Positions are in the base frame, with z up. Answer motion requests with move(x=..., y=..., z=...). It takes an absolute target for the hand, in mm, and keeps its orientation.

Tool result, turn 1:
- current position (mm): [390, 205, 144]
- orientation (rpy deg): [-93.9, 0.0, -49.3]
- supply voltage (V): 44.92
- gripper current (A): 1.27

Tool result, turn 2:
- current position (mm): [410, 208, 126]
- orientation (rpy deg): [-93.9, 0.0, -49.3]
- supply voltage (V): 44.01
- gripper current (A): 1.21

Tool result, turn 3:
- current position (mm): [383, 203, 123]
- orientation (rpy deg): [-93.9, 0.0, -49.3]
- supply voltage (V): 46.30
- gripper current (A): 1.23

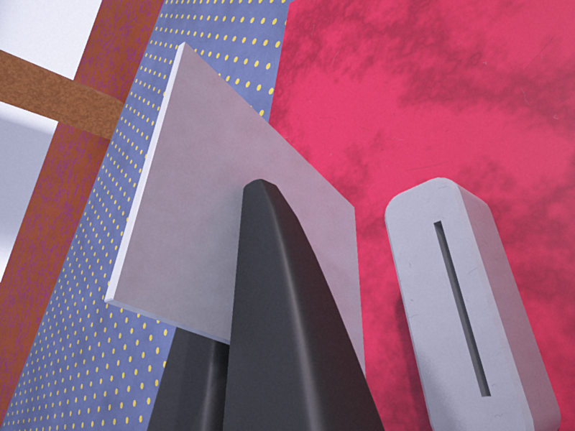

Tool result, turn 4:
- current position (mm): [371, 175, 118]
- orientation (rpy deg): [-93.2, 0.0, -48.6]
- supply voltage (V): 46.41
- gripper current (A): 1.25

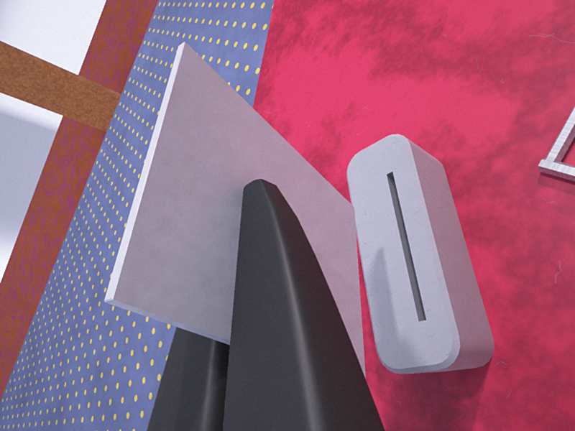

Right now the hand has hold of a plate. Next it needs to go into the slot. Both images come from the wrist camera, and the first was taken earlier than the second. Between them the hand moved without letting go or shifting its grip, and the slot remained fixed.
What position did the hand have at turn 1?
[390, 205, 144]
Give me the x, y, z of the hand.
[371, 175, 118]
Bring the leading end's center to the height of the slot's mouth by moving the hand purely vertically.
move(x=371, y=175, z=86)
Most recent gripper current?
1.25 A
